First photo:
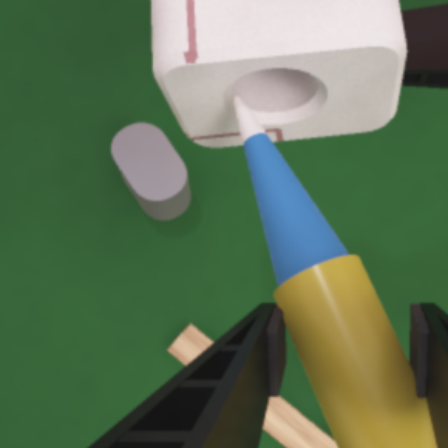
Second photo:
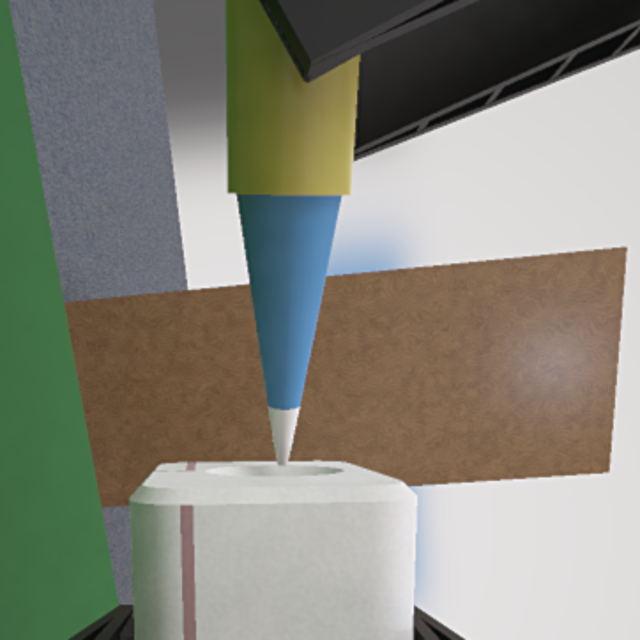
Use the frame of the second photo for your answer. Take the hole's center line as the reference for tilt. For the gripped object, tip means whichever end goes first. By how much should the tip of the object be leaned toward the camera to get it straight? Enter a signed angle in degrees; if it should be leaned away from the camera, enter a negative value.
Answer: 17°
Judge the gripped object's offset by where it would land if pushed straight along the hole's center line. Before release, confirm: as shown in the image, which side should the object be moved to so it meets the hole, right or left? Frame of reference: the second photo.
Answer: Left
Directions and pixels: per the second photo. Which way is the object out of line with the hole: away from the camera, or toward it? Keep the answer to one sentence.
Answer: It is out of line away from the camera.
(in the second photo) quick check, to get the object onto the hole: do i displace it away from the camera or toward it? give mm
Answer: toward the camera, 8.2 mm
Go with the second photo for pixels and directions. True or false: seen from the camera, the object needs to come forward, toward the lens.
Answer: True
